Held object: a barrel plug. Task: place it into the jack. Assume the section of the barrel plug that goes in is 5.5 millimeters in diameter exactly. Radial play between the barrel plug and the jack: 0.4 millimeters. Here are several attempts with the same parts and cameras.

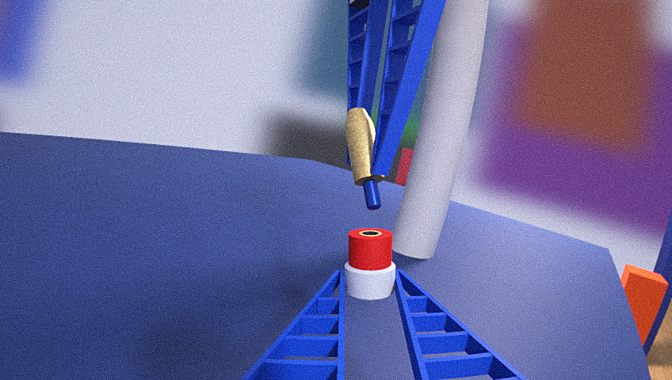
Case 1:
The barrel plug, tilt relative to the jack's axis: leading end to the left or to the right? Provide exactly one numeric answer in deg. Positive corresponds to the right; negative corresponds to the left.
11

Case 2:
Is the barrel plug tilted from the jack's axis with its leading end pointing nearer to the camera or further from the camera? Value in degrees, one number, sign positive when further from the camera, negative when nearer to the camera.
-24

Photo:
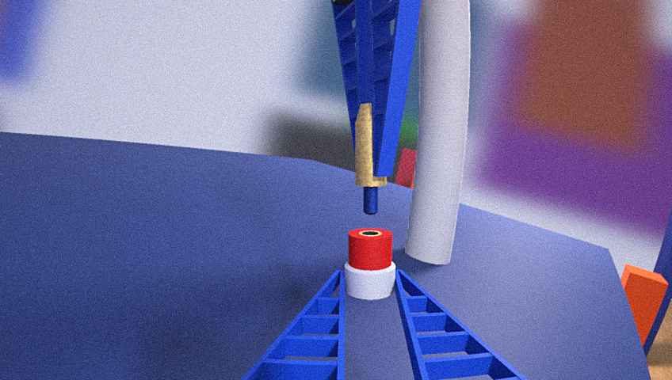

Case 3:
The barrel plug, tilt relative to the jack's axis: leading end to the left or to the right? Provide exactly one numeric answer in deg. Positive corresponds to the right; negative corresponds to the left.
0

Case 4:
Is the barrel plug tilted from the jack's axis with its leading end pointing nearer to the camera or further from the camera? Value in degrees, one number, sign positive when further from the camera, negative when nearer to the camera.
0

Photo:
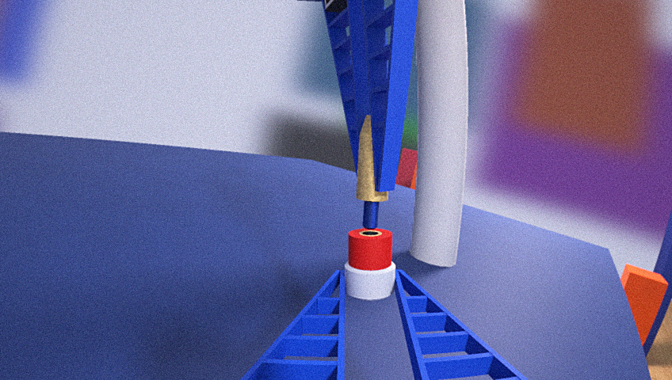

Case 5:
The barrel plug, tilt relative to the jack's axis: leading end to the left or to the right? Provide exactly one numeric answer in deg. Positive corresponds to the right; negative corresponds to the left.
-3

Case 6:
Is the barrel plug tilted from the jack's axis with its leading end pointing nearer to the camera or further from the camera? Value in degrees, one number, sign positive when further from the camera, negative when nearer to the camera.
-1

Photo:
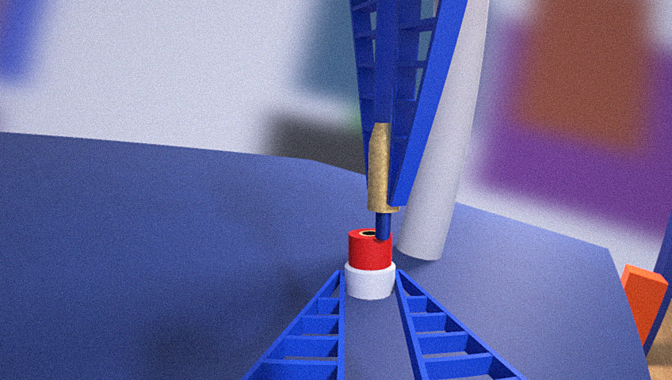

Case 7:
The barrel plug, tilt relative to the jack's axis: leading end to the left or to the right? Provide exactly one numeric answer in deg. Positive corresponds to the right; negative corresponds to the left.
-1

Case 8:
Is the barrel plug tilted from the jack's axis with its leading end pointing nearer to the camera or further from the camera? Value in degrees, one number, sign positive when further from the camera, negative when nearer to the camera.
3

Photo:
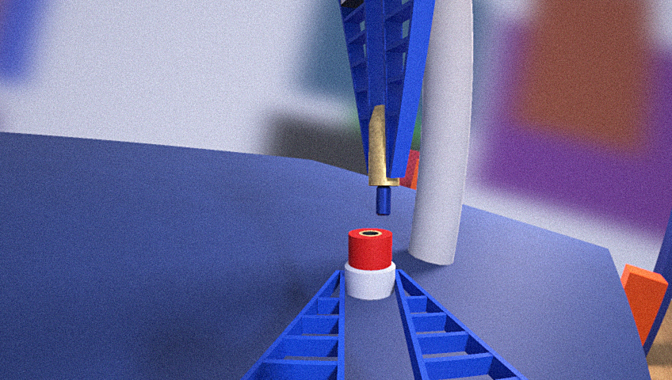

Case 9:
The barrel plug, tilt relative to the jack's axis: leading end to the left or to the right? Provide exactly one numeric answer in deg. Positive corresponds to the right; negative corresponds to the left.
0

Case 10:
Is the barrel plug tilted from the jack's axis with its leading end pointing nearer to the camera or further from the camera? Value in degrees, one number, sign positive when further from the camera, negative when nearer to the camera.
-9
